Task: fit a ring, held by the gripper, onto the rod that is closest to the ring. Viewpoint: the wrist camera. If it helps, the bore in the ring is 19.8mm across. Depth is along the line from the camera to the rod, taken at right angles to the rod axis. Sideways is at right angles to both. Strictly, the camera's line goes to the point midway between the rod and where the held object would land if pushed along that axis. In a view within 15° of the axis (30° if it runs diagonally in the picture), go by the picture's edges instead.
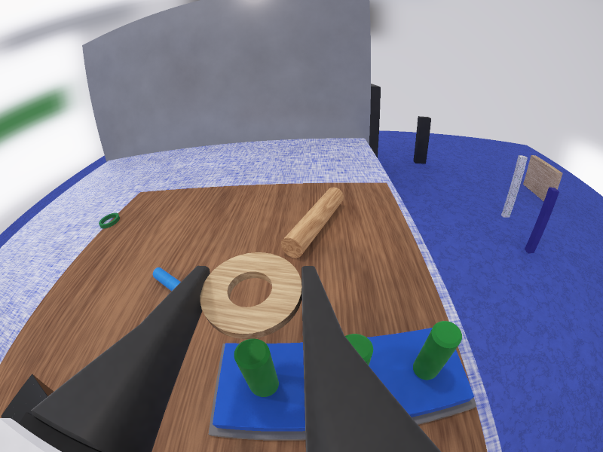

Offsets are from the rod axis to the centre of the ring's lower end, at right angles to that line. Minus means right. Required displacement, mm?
8.3 mm
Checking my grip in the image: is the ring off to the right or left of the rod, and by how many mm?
Right, 8.3 mm
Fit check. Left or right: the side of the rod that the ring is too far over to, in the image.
Right
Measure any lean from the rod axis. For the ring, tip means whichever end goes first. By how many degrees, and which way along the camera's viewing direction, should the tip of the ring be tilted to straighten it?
4° toward the camera
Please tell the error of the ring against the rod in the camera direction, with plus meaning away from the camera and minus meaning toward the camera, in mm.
+9.7 mm
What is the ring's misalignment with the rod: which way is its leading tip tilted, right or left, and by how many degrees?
Right, 3 degrees
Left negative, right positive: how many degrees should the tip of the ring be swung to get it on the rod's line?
-3°
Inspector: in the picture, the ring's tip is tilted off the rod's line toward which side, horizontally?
Right
